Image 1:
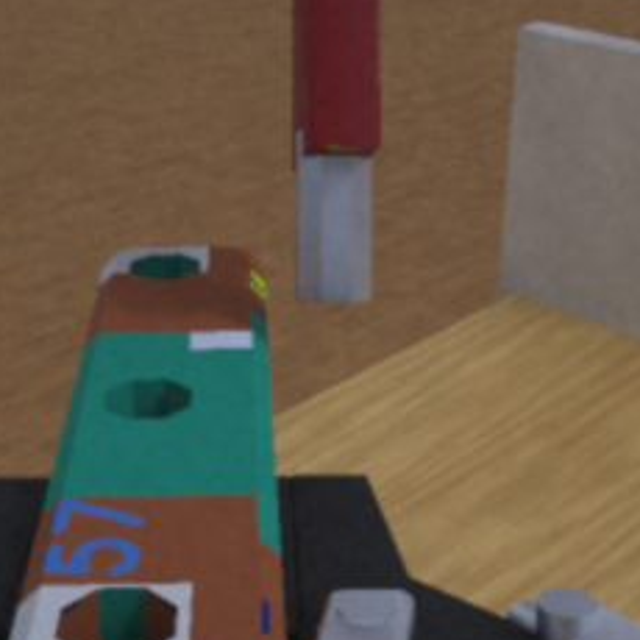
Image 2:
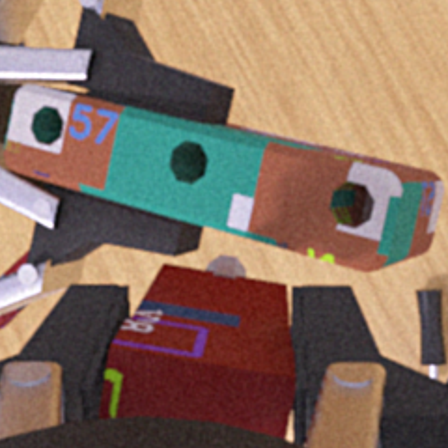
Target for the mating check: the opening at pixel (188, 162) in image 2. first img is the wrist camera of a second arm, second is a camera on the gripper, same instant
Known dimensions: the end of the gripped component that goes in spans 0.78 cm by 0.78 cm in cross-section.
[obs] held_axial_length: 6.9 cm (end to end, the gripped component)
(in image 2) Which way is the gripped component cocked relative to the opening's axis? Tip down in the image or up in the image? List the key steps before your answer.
Tip at (226, 274)
50 mm back along its center line: (208, 350)
If it were straight, that would be at (76, 309)
The difference has a component of 51.2 px down in the image
At about 7.08 px/mm, that's 51.2 / 7.08 = 7.2 mm
Its tail end leans asin(7.2 / 50) = 8° that way, so its tip points up in the image
Answer: up

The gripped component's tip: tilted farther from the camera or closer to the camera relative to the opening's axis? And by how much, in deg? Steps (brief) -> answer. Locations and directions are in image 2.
Tip at (226, 274)
50 mm back along its center line: (208, 350)
If it were straight, that would be at (76, 309)
The difference has a component of 113.2 px closer to the camera
At about 6.05 px/mm, that's 113.2 / 6.05 = 18.7 mm
Its tail end leans asin(18.7 / 50) = 22° that way, so its tip points farther from the camera
Answer: farther, 22°

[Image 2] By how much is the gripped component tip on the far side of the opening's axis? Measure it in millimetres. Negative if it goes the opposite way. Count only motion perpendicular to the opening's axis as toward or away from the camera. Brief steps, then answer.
Image 2: tip at (226, 274), opening at (188, 162)
Image 1: tip at (333, 302), opening at (147, 398)
Let g be the gap along the axis, d the offset away from image 2's camera, and s the offset downward in image 2
s ≈ 23.0 mm
In image 2 it looks -8.0 mm out along the axis: 0.47 g + 0.87 d - 0.12 s = -8.0
In image 1 it looks 9.3 mm out along the axis: 0.9 g - 0.43 d + 0.11 s = 9.3
Solving: g = 3.7 mm, d = -8.0 mm
Answer: -8.0
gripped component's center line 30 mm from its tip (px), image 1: (333, 25)
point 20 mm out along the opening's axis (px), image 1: (139, 203)
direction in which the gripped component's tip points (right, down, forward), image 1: [0.00, 1.00, -0.05]
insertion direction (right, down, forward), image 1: [0.01, 0.94, 0.35]
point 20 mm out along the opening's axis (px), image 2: (137, 160)
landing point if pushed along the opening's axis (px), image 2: (233, 272)
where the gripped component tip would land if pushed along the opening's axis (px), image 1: (332, 333)
